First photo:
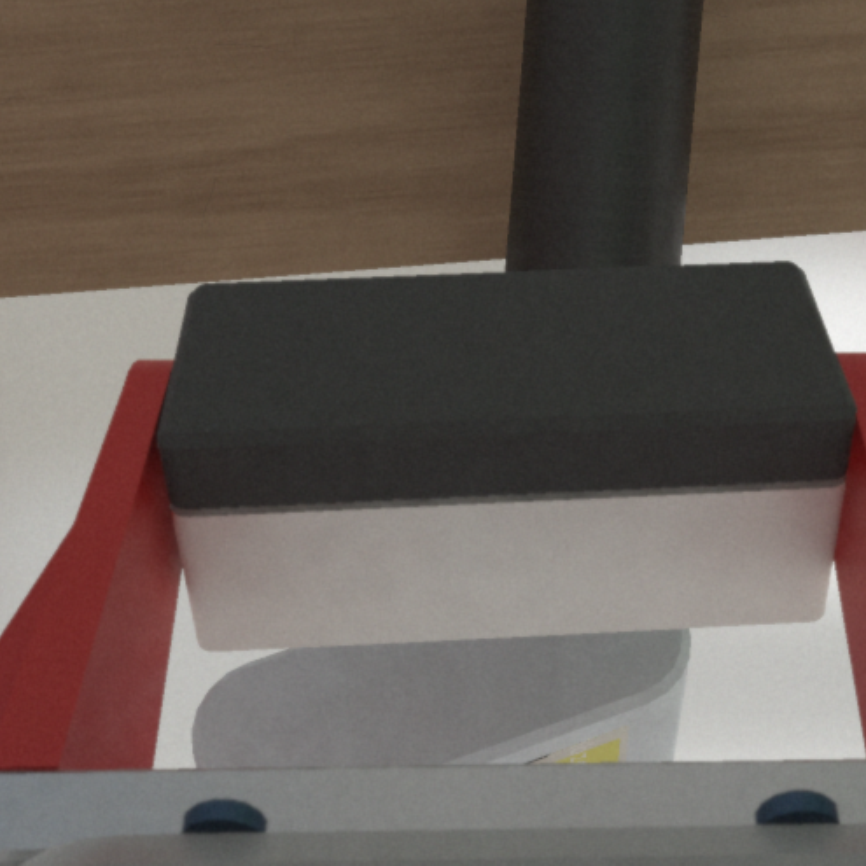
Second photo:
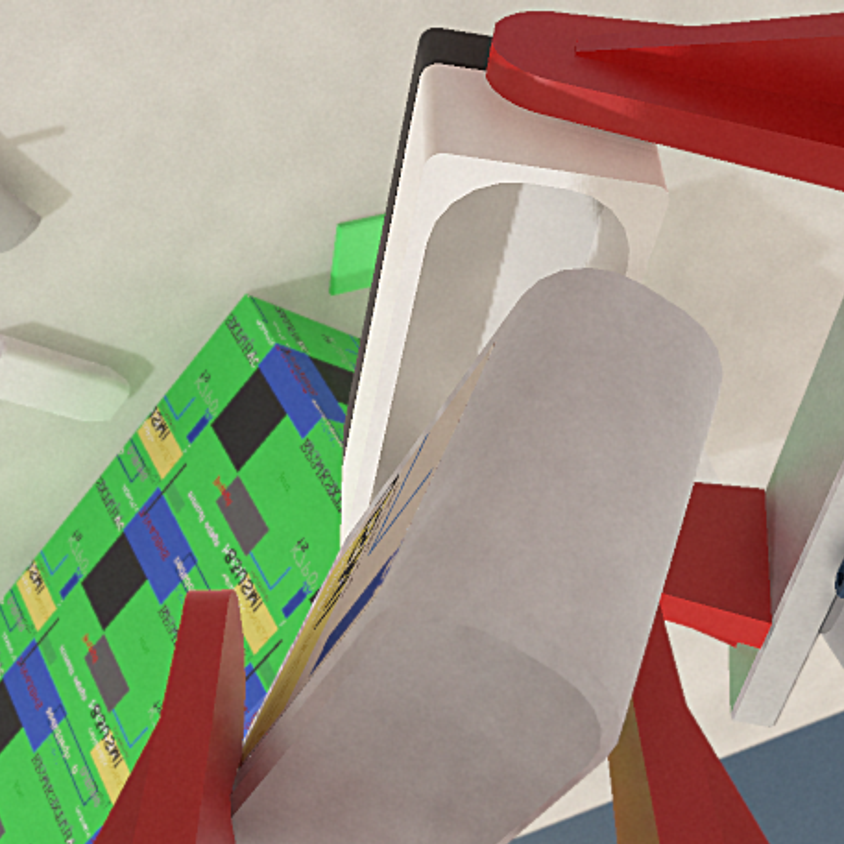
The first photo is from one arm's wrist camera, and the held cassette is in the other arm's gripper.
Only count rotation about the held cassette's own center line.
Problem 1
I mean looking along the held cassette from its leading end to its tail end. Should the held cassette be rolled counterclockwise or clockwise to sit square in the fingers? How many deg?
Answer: Clockwise, 28 degrees
